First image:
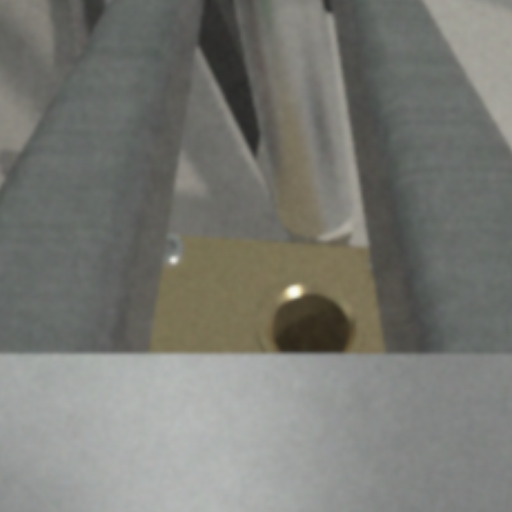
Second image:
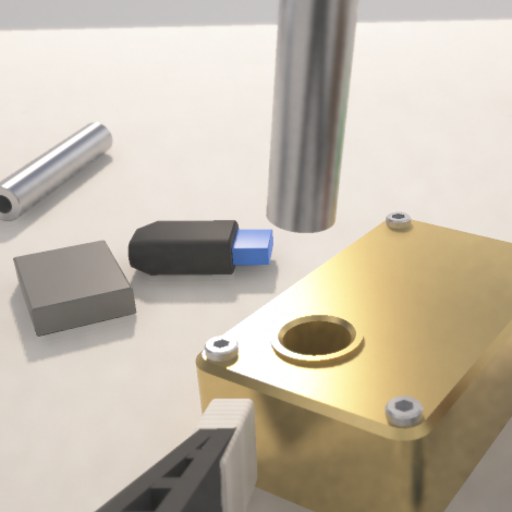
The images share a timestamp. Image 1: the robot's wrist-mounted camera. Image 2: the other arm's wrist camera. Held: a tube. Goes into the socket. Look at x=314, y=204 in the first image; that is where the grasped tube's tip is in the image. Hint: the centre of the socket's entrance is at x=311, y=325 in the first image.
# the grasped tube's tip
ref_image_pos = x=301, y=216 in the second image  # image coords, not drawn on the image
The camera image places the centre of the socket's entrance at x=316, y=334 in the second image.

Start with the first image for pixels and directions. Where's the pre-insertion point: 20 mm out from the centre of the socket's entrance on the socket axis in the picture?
x=313, y=252
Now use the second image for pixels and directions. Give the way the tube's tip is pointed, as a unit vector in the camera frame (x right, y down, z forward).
[-0.14, 0.85, 0.52]
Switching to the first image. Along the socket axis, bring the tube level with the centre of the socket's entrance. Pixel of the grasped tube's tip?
x=311, y=306
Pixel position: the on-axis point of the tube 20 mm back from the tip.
x=300, y=118
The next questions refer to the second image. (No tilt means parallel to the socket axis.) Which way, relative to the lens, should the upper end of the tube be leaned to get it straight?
Away from the lens
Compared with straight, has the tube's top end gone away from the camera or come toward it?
Toward
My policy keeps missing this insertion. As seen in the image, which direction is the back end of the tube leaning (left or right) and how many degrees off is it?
Right, 7 degrees
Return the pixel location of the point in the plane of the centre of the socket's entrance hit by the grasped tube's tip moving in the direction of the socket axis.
x=307, y=342
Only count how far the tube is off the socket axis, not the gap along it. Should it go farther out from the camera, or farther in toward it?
Farther out from the camera, 3.0 mm.
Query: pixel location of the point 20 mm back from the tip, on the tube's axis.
x=309, y=113
